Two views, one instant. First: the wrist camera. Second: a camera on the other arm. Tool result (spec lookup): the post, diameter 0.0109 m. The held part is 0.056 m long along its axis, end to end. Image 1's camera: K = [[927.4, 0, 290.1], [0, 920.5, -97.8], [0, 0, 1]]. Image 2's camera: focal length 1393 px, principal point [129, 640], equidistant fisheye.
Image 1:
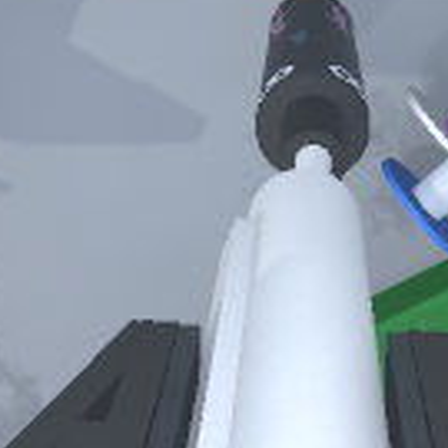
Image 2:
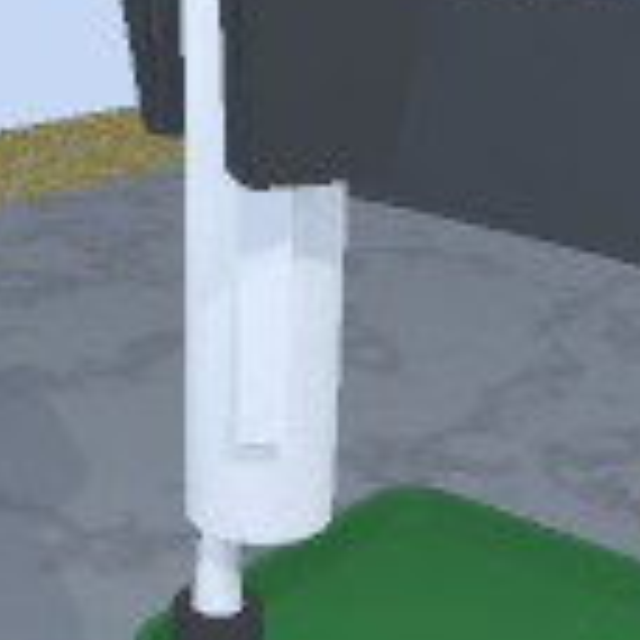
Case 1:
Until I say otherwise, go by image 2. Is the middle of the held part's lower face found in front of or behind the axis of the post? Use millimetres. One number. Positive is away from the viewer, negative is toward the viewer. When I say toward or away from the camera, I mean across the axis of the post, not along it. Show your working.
Image 2: leading end at [259, 512], post at [218, 519]
Image 1: leading end at [304, 221], post at [313, 191]
Let g be the gap along the axis, d the offset away from image 2's camera, and s the offset to the right in image 2
s ≈ 4.2 mm
In image 2 it looks 0.8 mm out along the axis: 0.9 g + 0.45 d - 0.01 s = 0.8
In image 1 it looks -1.3 mm across the axis (right is positive): 0.92 d - 0.39 s = -1.3
Solving: g = 0.8 mm, d = 0.4 mm
=> 0.4
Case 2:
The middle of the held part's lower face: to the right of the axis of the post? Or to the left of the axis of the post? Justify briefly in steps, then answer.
Leading end at [259, 512], post at [218, 519]
Gap along the axis ≈ 0.7 mm
Pushed straight on, it lands at [258, 519]
Its miss has a component of 39.8 px to the right
Scale that way ≈ 9.54 px/mm
Offset = 39.8 / 9.54 = 4.2 mm
=> right
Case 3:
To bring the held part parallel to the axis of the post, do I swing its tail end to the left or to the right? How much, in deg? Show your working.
Leading end at [259, 512]
30 mm back along its center line: [264, 233]
If it were straight, that would be at [265, 233]
The difference has a component of 0.1 px to the left
At about 10.43 px/mm, that's 0.1 / 10.43 = 0.0 mm
Its tail end leans asin(0.0 / 30) = 0° that way
=> 0°
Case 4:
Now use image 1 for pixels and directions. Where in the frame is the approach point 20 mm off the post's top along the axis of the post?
[314, 263]
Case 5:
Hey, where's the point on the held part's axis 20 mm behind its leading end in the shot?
[303, 299]
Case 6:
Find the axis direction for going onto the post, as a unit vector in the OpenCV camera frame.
[0.02, -0.11, 0.99]
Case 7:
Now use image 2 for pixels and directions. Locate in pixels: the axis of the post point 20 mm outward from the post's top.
[220, 338]
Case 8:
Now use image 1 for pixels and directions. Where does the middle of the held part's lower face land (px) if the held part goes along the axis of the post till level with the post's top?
[304, 219]
